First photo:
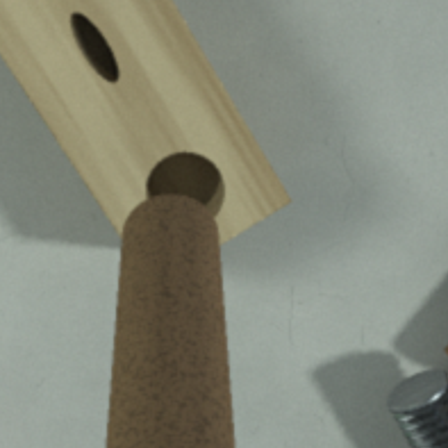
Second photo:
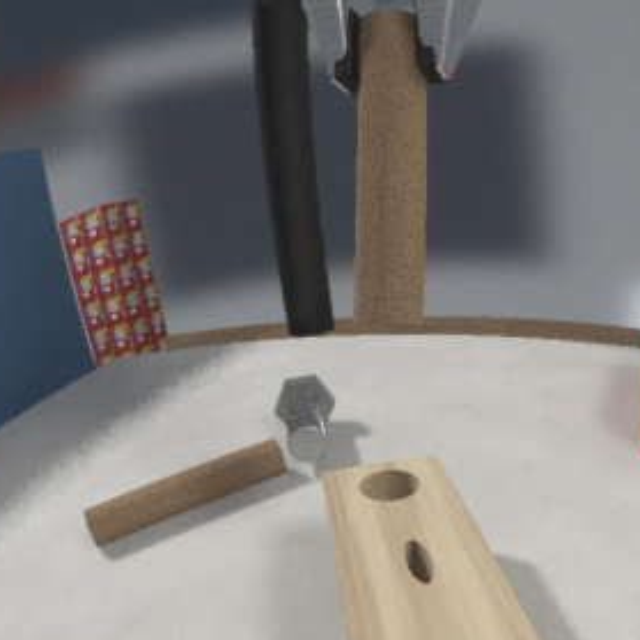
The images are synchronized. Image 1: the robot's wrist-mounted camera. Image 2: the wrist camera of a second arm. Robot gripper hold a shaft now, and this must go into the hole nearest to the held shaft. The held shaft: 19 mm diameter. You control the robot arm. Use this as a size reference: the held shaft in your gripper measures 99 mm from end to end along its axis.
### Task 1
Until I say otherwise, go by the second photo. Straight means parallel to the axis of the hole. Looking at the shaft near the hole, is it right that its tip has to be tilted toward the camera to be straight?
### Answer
No

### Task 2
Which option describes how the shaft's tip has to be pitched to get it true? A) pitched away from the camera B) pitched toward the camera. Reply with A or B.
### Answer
A

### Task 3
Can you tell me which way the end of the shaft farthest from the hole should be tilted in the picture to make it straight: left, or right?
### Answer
Left

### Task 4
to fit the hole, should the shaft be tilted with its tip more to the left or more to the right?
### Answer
right

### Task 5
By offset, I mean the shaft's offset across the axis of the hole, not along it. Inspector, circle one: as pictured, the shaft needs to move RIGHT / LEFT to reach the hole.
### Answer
Left

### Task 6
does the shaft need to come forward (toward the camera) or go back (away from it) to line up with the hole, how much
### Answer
back, 2.2 mm

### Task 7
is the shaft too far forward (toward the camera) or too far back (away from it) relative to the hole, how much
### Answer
too far forward, 2.2 mm

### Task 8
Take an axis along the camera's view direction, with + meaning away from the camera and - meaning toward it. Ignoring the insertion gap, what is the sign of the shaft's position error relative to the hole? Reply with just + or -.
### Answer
-
